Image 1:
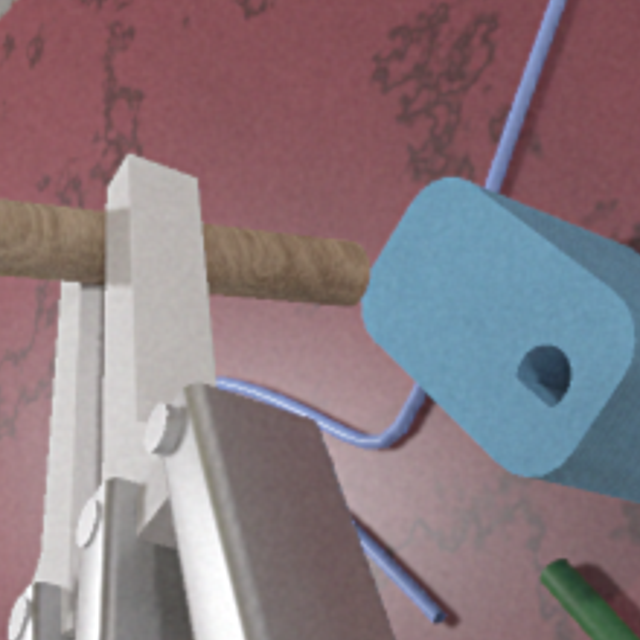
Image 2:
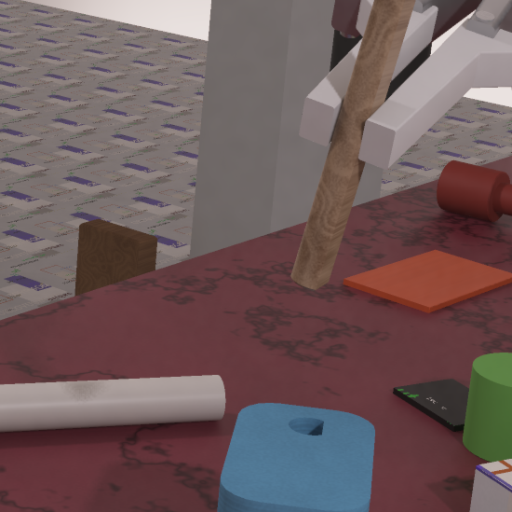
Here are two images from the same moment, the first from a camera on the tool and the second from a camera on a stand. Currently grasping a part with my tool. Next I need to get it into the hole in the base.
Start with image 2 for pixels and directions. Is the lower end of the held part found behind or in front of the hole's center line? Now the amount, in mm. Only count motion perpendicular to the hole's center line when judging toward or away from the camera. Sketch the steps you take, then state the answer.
Image 2: leading end at [310, 283], hole at [310, 426]
Image 1: leading end at [351, 274], hole at [543, 376]
Let g be the gap along the axis, d the offset away from image 2's camera, and s the offset to the right in image 2
s ≈ -3.3 mm
In image 2 it looks 30.8 mm out along the axis: 0.92 g + 0.39 d = 30.8
In image 1 it looks 28.6 mm out along the axis: 0.61 g - 0.75 d + 0.26 s = 28.6
Solving: g = 37.3 mm, d = -9.0 mm
So: In front, 9.0 mm
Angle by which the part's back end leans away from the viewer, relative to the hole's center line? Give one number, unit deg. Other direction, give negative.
-2
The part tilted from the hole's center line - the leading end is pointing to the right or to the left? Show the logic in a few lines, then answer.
Leading end at [310, 283]
50 mm back along its center line: [376, 69]
If it were straight, that would be at [334, 59]
The difference has a component of 42.7 px to the right
At about 4.74 px/mm, that's 42.7 / 4.74 = 9.0 mm
Its back end leans asin(9.0 / 50) = 10° that way, so its leading end points to the left
So: Left
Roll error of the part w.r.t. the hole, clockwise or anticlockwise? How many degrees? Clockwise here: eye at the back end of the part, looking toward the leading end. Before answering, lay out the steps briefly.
Across its leading end, its midline runs from [298, 278] to [323, 289]
Matched to the hole, that would run from [297, 279] to [324, 287]
So it's rolled about 18° clockwise
So: Clockwise, 18°
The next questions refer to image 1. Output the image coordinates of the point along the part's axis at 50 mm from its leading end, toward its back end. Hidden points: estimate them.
[34, 241]
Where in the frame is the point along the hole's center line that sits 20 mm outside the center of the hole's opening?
[457, 350]
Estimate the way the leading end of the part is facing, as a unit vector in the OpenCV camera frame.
[0.86, 0.12, 0.49]
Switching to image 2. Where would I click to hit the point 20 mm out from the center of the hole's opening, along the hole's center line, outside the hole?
[318, 345]
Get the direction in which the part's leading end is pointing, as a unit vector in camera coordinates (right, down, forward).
[-0.27, 0.92, 0.29]
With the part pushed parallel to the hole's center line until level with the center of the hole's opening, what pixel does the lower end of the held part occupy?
[294, 440]
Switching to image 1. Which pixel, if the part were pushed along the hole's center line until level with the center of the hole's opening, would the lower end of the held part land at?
[516, 328]
